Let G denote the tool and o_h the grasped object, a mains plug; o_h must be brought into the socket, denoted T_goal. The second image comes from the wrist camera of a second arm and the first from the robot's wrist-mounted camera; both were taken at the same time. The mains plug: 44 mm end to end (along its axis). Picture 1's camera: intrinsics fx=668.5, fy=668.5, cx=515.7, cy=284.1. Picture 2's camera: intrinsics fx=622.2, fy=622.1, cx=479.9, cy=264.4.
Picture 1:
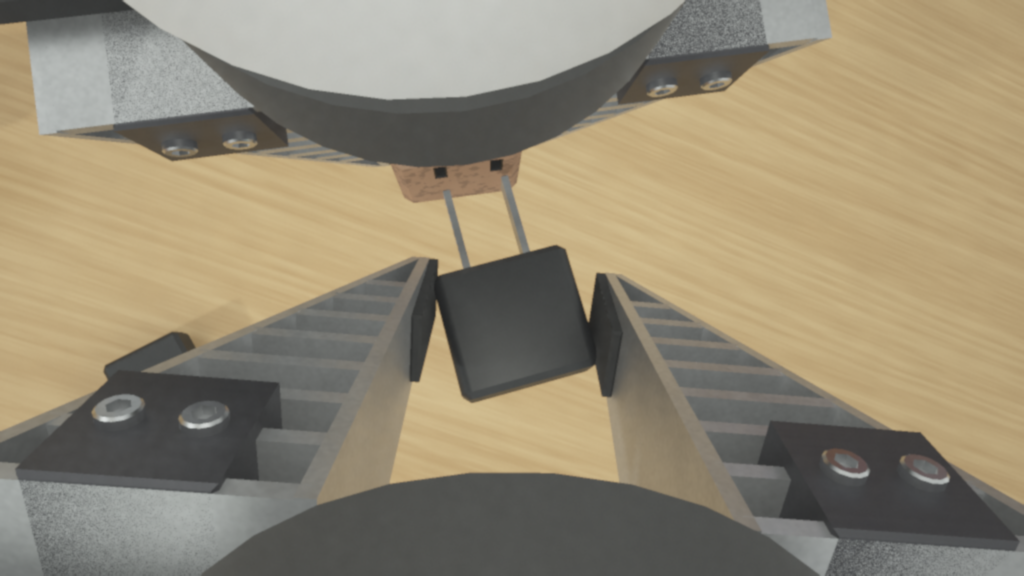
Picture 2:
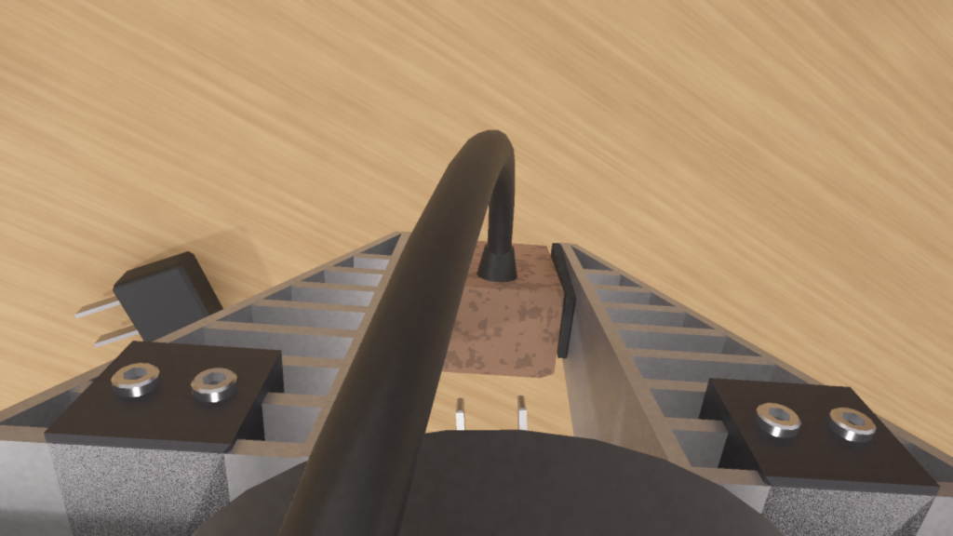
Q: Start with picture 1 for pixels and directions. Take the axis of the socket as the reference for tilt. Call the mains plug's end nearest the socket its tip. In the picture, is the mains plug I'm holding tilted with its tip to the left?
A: Yes
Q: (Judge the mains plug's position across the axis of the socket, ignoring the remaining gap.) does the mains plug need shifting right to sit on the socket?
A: no
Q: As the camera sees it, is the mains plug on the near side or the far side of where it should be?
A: the near side
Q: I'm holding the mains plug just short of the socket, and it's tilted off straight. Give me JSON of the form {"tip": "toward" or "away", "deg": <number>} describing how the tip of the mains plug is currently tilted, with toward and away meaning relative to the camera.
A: {"tip": "away", "deg": 4}
